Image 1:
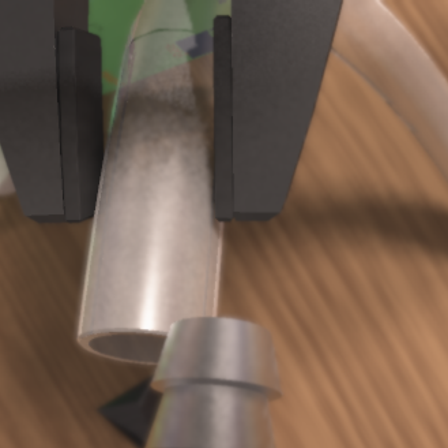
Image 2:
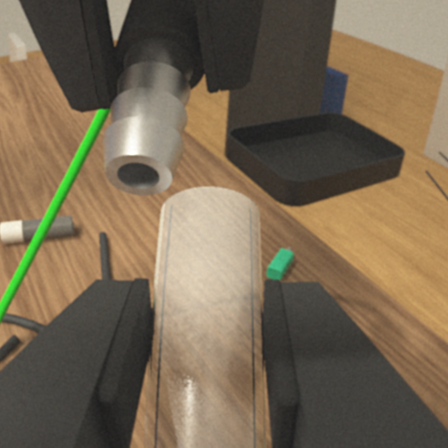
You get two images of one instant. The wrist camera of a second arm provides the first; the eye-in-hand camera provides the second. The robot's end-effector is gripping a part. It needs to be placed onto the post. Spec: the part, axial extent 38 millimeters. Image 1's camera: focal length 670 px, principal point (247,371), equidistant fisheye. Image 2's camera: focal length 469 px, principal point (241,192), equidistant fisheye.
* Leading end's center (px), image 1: (145,350)
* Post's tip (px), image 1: (221,331)
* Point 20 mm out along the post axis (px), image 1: (237,147)
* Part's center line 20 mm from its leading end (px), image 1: (163,187)
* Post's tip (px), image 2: (138,176)
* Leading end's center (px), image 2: (210,214)
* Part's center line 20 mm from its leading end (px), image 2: (206,339)
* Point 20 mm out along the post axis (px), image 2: (119,311)
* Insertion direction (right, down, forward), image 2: [0.00, -0.82, 0.58]
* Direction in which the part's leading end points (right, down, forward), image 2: [-0.01, -0.82, 0.58]
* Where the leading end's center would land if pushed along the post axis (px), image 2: (210,213)
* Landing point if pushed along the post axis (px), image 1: (144,352)
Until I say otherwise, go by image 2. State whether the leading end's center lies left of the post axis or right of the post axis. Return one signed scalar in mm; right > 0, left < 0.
11.1
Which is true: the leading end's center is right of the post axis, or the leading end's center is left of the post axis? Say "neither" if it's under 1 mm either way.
Right
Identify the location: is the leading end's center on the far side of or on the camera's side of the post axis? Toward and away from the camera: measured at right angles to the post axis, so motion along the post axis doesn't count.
Far side
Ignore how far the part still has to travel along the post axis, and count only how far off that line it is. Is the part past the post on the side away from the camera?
Yes
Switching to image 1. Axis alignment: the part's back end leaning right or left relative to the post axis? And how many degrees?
1° left
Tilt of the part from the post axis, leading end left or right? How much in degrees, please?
1° right
